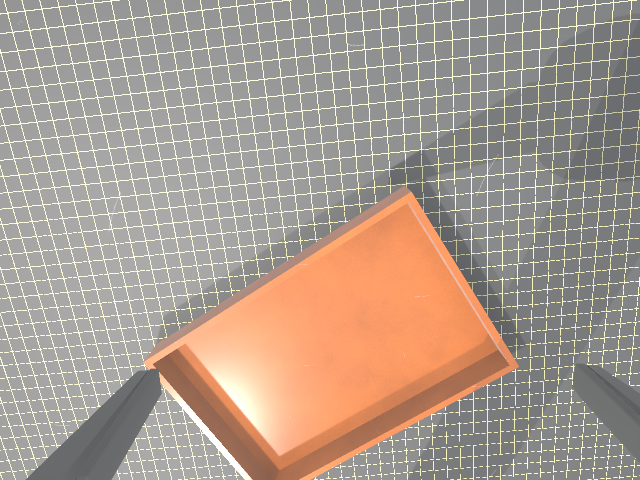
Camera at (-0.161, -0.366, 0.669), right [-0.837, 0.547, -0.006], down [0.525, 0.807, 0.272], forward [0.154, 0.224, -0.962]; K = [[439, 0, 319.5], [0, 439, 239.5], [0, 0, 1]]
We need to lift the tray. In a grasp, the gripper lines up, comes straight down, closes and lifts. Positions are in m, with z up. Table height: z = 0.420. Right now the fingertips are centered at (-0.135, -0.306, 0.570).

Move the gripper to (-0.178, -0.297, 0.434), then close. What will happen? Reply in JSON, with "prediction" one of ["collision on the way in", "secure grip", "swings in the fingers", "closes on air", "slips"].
{"prediction": "slips"}

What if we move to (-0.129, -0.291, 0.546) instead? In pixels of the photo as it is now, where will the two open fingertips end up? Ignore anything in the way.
(202, 381) and (535, 377)

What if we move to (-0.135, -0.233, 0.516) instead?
(317, 434) and (575, 432)
